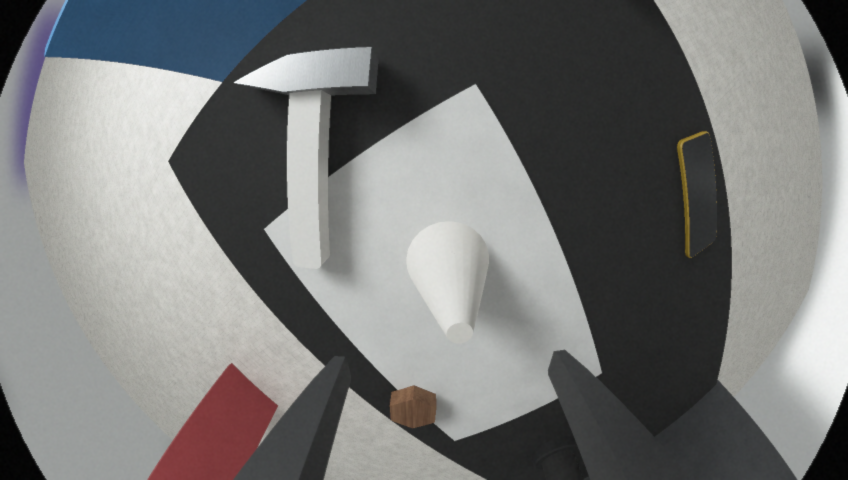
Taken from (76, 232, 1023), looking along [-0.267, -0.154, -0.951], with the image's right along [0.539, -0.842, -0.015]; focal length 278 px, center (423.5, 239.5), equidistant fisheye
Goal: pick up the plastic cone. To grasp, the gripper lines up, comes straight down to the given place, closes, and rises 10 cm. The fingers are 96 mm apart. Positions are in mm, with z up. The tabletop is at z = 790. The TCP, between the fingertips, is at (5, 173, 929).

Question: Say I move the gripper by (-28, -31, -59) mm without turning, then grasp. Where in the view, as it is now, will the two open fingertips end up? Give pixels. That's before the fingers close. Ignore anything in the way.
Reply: (391, 351) and (523, 346)

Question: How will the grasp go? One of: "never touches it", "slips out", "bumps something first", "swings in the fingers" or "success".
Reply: never touches it
